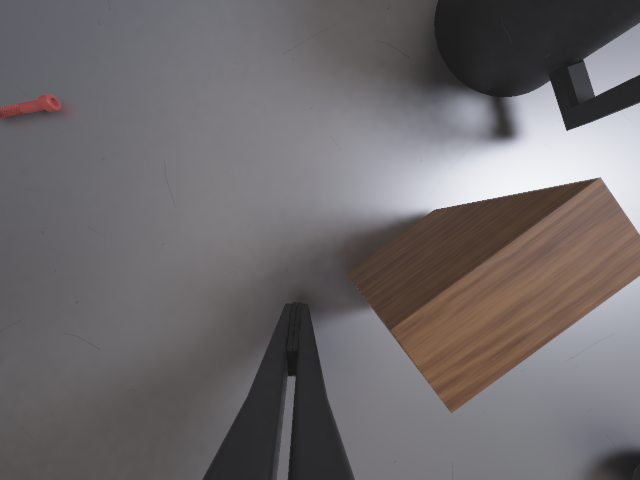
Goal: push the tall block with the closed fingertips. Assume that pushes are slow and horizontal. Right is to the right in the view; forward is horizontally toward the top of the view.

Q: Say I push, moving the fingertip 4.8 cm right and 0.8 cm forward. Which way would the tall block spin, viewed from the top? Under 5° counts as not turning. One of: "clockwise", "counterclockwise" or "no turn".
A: counterclockwise
